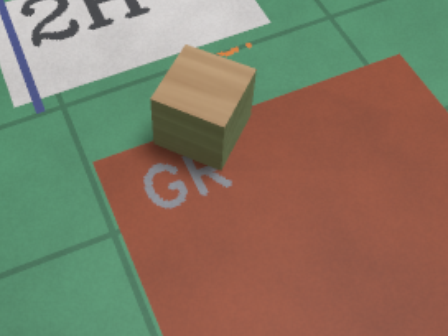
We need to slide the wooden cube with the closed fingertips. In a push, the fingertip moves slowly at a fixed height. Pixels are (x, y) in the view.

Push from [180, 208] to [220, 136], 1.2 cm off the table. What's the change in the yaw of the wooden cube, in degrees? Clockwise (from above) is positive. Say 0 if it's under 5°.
-20
